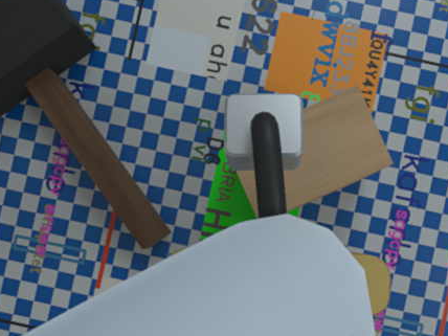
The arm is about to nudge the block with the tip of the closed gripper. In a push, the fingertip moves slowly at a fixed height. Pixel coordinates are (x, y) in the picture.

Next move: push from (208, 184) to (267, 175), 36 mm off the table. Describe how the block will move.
It slides along with almost no turn.
